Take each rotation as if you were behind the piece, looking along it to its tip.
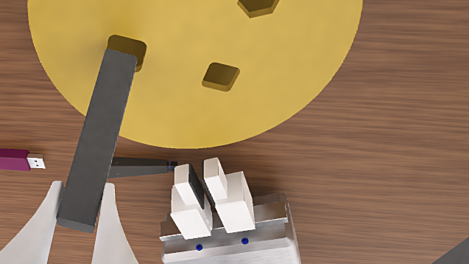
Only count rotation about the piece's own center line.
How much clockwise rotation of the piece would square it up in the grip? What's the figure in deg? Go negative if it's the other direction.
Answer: -10
